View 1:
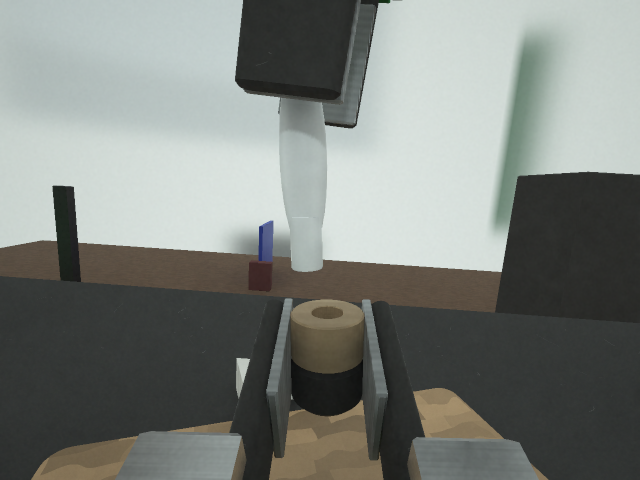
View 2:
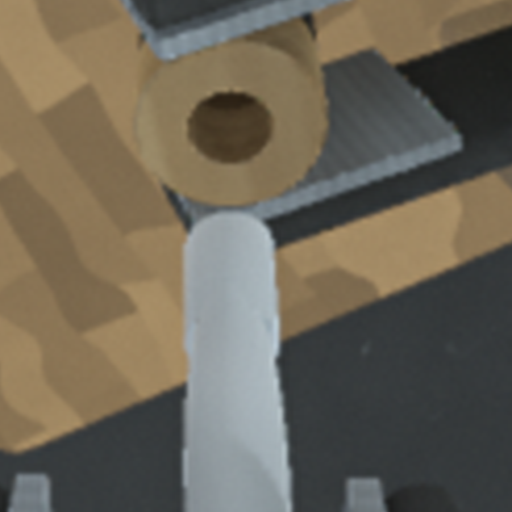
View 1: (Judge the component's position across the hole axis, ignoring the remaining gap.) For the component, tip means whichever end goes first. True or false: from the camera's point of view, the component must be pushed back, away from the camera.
False

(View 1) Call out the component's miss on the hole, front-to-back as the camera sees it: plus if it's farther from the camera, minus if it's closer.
+1.5 mm

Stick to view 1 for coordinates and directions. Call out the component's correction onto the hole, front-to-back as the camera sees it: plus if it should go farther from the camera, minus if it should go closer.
-1.5 mm

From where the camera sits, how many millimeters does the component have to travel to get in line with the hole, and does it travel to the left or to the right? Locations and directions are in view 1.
5.2 mm, to the right

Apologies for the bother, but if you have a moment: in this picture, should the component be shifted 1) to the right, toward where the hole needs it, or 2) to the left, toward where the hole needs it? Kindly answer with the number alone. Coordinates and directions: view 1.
1

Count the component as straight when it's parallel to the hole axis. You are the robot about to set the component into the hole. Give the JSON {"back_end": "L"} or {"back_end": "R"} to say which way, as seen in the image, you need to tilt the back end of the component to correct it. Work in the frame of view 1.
{"back_end": "R"}
